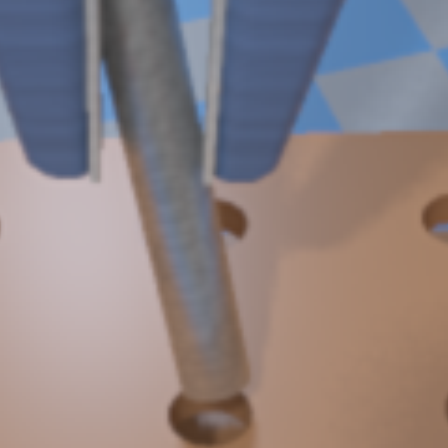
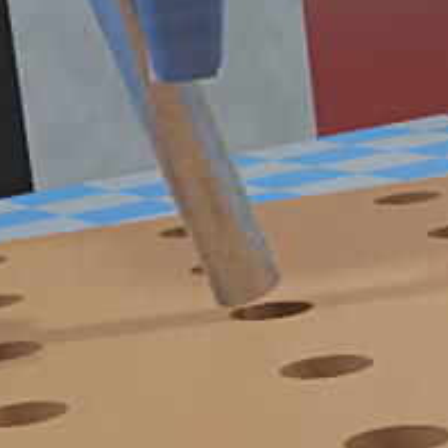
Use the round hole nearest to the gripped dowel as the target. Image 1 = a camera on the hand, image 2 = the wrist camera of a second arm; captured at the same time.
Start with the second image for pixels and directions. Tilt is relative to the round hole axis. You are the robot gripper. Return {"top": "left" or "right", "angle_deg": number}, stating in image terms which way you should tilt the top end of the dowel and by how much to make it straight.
{"top": "right", "angle_deg": 14}
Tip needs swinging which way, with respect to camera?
Toward the camera.
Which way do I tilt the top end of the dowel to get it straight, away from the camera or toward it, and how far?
Away from the camera, 14 degrees
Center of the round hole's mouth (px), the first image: (210, 414)
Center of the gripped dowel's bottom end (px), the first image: (216, 381)
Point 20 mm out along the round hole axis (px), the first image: (208, 248)
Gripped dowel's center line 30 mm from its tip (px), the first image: (143, 54)
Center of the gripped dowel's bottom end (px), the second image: (248, 288)
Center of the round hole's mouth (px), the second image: (271, 310)
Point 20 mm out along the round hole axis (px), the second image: (246, 99)
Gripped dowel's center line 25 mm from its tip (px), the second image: (150, 51)
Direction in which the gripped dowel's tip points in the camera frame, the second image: [0.38, 0.83, 0.42]
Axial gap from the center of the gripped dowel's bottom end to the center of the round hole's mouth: 2 mm
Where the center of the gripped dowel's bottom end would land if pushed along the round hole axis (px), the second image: (251, 312)
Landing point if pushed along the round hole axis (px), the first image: (216, 399)
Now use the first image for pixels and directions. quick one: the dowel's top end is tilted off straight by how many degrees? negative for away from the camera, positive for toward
-16°
